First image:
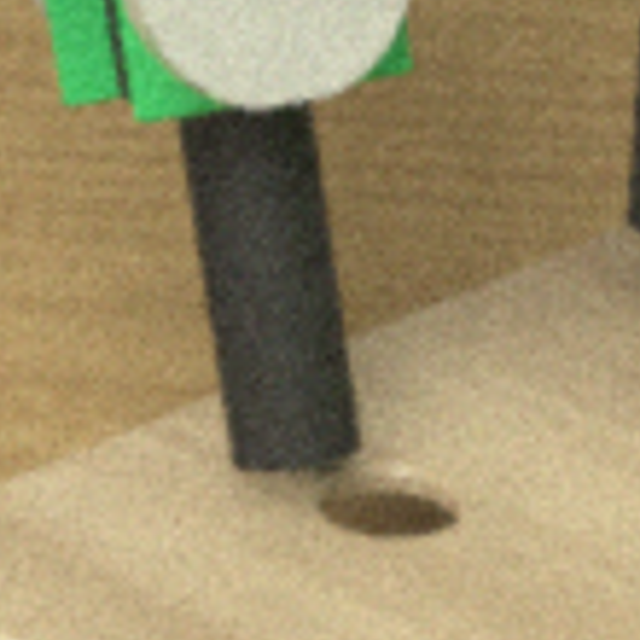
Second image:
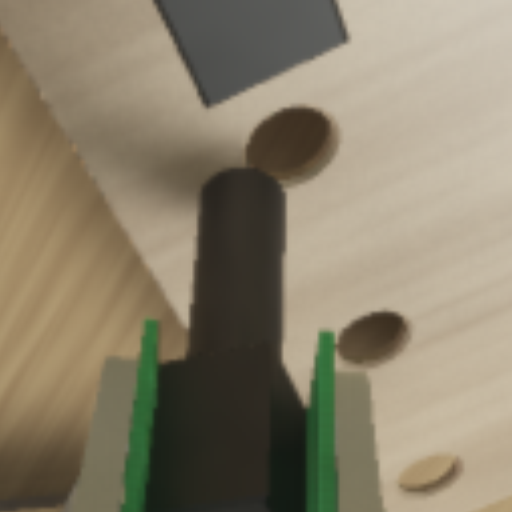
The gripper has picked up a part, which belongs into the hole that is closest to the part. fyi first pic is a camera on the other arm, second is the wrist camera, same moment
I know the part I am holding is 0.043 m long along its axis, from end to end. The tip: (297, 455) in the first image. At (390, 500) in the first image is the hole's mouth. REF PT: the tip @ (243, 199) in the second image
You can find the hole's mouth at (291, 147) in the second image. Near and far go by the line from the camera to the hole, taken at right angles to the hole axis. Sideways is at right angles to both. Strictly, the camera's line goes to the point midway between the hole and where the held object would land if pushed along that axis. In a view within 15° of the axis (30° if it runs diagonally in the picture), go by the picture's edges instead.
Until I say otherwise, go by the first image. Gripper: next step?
Swing the part's rear end 10° right and 15° closer to the camera, pivoting on its tip. Move the part 6.6 mm right and 3.1 mm closer to the camera. Then slide it straight in.
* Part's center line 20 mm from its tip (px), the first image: (253, 170)
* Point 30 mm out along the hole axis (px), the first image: (406, 94)
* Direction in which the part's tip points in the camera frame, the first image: [0.13, 0.94, 0.33]
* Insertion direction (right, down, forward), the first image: [-0.05, 0.83, 0.56]
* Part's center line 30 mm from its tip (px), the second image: (230, 424)
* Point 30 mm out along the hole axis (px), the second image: (391, 348)
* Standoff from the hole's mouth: 1.6 mm
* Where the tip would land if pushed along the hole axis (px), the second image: (239, 190)
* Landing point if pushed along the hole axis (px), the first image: (296, 475)
